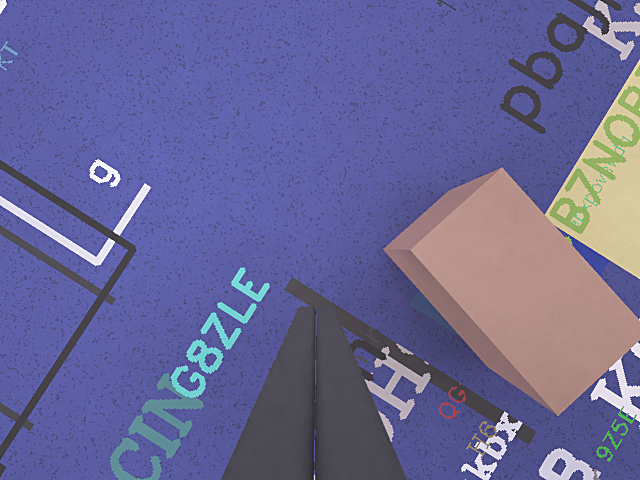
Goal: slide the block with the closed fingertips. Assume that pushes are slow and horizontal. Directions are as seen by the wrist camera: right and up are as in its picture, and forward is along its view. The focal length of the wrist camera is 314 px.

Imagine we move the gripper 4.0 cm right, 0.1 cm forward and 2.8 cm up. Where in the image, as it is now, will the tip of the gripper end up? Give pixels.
(461, 223)

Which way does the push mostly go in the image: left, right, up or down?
right

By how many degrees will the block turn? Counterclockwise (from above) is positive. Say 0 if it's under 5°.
-34
